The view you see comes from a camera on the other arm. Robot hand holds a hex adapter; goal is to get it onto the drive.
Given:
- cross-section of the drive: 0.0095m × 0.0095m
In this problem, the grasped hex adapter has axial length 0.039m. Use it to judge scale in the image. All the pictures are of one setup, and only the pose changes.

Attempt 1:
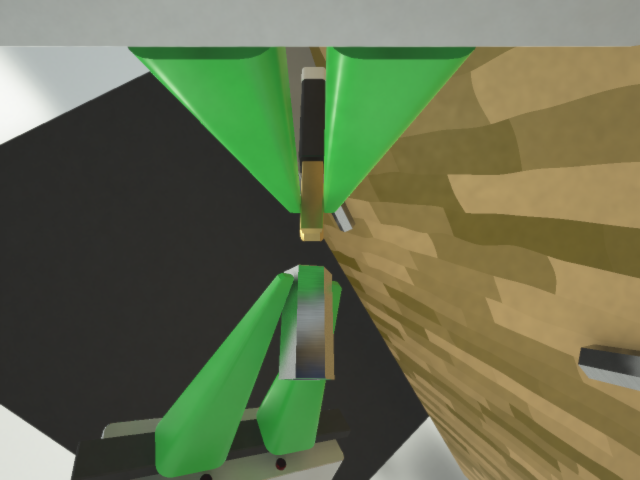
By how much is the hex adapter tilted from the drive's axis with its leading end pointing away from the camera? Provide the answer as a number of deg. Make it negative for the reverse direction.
-2

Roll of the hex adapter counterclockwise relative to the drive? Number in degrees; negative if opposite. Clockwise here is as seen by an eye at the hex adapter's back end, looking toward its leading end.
-10

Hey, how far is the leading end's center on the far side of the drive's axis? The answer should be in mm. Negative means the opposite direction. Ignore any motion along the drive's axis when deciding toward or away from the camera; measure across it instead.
+6.2

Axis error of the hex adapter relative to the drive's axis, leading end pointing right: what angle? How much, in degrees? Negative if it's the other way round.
0

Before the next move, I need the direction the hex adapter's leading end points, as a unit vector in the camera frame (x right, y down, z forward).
[-0.01, -0.90, 0.44]

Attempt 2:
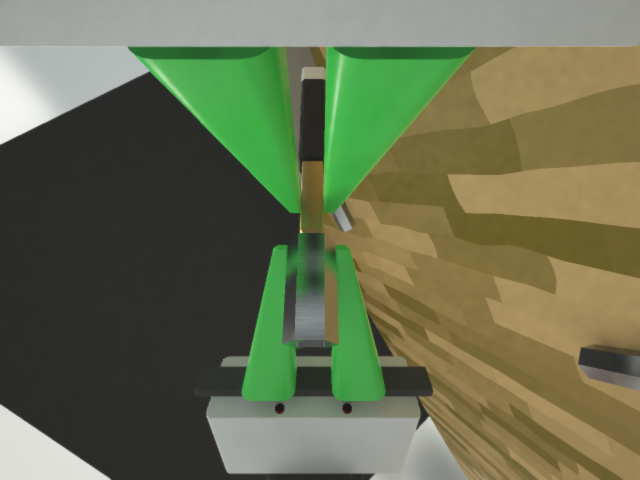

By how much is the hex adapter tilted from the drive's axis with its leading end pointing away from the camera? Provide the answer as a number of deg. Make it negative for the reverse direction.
0

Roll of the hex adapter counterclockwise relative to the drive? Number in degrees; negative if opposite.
0

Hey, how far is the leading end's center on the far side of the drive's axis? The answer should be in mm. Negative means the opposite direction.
0.0

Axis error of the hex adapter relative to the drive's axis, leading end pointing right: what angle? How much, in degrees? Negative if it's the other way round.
0

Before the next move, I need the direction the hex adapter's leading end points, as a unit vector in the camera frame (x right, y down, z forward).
[0.00, -0.88, 0.47]

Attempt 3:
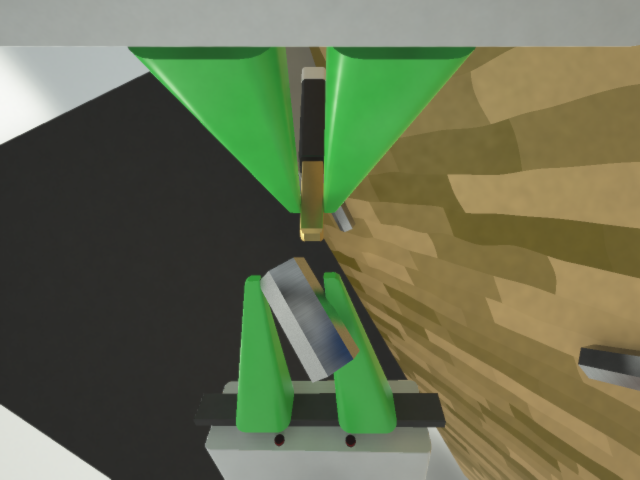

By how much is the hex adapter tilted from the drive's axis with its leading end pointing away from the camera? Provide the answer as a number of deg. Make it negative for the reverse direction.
-10

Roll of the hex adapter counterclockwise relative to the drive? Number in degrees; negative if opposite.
-4

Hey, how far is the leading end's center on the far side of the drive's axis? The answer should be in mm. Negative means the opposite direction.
-2.5

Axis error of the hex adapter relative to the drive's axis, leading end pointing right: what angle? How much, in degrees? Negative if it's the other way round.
-32

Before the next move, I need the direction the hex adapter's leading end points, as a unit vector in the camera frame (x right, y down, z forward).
[-0.52, -0.83, 0.23]
